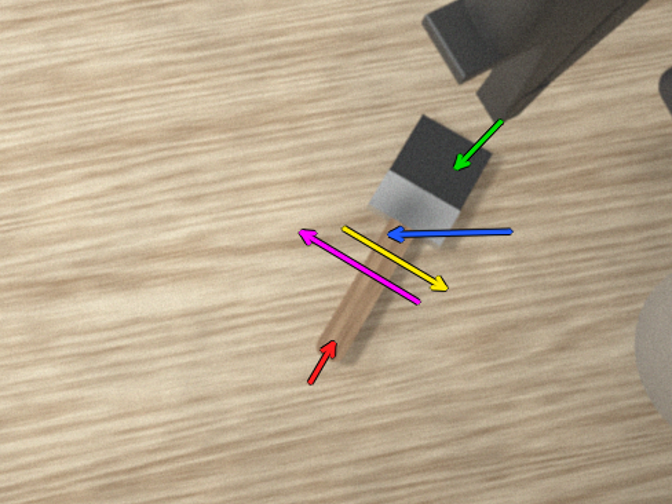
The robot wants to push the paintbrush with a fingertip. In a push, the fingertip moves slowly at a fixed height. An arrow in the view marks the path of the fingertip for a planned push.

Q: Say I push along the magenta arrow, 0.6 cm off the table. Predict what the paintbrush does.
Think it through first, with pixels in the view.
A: The push goes from (417, 301) to (302, 232).
In the view, it goes mostly left.
The center of mass is at (406, 220).
The push's line passes below the center of mass.
Pushing left, below the center of mass, turns it clockwise.
Answer: It slides, and turns clockwise by about 45° (seen from above).
